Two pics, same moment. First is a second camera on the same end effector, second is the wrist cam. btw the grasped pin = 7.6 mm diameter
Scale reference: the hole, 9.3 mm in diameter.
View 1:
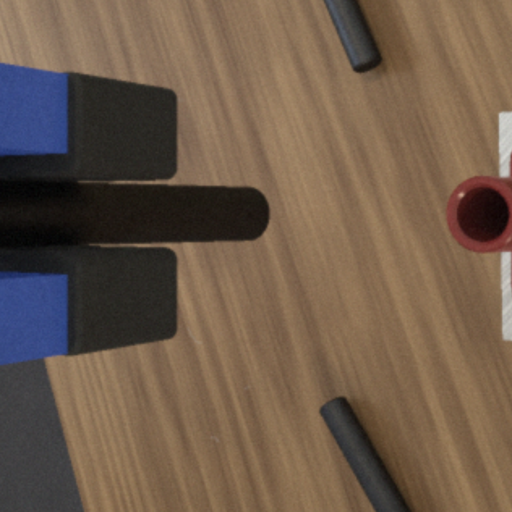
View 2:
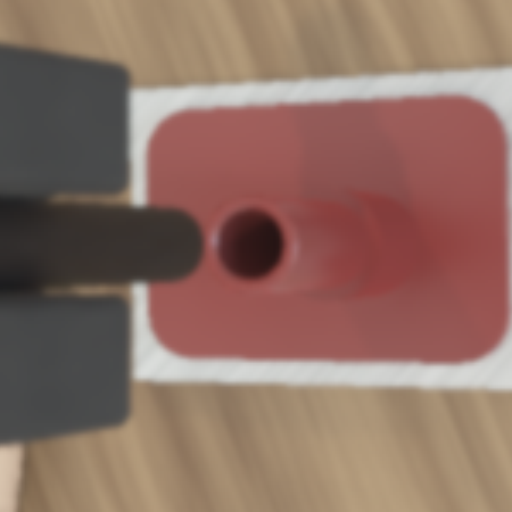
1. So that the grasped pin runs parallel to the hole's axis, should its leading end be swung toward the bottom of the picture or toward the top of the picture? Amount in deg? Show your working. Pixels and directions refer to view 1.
Leading end at [251, 213]
30 mm back along its center line: [93, 213]
If it were straight, that would be at [98, 213]
The difference has a component of 0.0 px toward the top of the picture
At about 8.26 px/mm, that's 0.0 / 8.26 = 0.0 mm
Its tail end leans asin(0.0 / 30) = 0° that way
Answer: 0 degrees
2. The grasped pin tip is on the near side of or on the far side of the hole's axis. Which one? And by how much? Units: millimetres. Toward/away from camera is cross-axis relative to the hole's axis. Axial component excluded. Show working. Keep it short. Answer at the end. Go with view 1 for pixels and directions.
View 1: leading end at [251, 213], hole at [481, 214]
View 2: leading end at [170, 244], hole at [248, 244]
Let g be the gap along the axis, d the offset away from view 1's camera, and s the offset downward in view 1
s ≈ -0.1 mm
In view 1 it looks 30.6 mm out along the axis: 0.44 g + 0.9 d = 30.6
In view 2 it looks 7.7 mm out along the axis: 0.33 g - 0.95 d = 7.7
Solving: g = 50.3 mm, d = 9.4 mm
Answer: 9.4 mm to the far side
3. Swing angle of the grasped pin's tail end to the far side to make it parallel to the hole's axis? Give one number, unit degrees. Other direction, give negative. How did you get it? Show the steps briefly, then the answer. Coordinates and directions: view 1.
Leading end at [251, 213]
30 mm back along its center line: [93, 213]
If it were straight, that would be at [98, 213]
The difference has a component of 5.6 px to the far side
At about 5.83 px/mm, that's 5.6 / 5.83 = 1.0 mm
Its tail end leans asin(1.0 / 30) = 2° that way, so its leading end points to the near side
Answer: -2
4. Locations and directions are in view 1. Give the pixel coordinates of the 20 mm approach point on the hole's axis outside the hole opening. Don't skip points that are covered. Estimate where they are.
[420, 214]
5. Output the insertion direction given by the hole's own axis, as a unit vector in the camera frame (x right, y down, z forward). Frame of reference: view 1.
[0.70, 0.01, 0.72]
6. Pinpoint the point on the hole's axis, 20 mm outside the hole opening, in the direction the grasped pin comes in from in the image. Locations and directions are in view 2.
[193, 244]
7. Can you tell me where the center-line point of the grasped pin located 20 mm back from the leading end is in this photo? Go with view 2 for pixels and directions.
[92, 244]
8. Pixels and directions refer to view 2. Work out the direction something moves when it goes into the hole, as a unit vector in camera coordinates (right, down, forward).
[0.44, 0.01, 0.90]
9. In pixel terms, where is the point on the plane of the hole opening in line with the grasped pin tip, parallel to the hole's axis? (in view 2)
[318, 244]
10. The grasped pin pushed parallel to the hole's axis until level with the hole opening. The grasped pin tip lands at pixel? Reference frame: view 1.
[430, 213]
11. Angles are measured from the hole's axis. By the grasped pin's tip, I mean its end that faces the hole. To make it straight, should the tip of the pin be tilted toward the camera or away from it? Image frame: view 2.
The tip should be tilted 2° toward the camera.
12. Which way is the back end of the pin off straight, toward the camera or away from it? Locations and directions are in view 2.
Toward the camera, by 2°.
